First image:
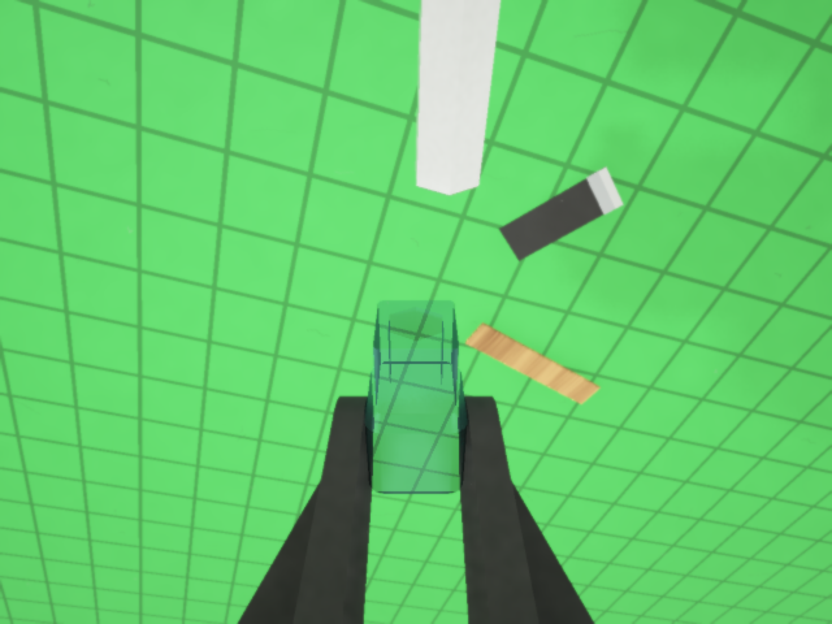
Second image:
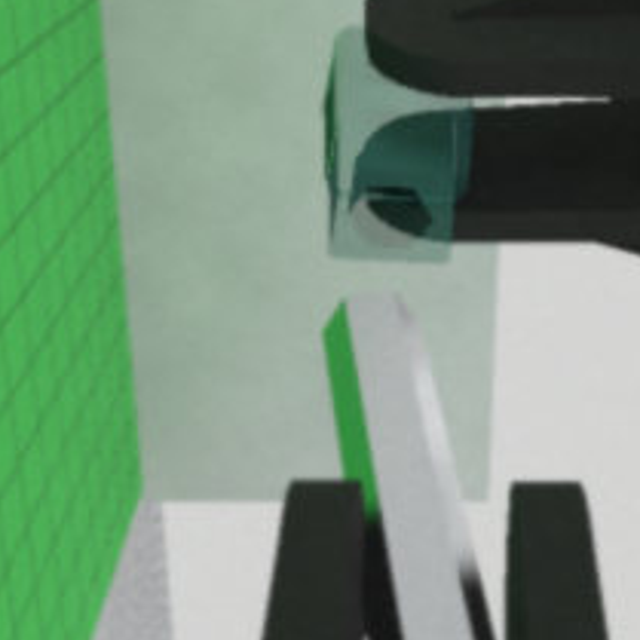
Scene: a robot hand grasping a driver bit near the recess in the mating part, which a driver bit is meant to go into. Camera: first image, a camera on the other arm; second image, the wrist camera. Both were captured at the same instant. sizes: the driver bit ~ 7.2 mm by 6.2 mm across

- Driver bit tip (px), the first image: (446, 180)
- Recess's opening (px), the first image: (416, 323)
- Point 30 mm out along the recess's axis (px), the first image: (416, 40)
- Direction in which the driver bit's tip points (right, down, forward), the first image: [-0.02, 0.73, 0.68]
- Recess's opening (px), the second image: (390, 217)
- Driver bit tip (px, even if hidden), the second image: (369, 322)
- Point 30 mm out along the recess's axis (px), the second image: (365, 485)
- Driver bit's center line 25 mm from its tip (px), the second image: (424, 601)
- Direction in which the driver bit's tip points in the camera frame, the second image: [-0.17, -0.62, 0.77]
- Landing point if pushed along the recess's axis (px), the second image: (383, 188)
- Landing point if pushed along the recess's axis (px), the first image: (441, 320)

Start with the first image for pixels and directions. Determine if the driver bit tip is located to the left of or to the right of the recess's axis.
Right

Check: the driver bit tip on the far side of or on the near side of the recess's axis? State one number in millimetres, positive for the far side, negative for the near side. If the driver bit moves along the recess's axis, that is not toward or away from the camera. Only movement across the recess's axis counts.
0.7

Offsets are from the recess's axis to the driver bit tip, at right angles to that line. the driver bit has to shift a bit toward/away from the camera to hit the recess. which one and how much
toward, 0.7 mm

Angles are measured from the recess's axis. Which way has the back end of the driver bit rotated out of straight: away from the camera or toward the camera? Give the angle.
Toward the camera, 11°

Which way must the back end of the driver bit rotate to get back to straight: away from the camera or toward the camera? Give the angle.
Away from the camera, 11°

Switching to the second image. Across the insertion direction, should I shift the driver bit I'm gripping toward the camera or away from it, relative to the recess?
I should shift it away from the camera.

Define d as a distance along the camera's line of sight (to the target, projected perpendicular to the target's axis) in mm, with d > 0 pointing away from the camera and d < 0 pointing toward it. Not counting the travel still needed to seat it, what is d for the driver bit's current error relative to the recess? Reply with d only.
-3.1
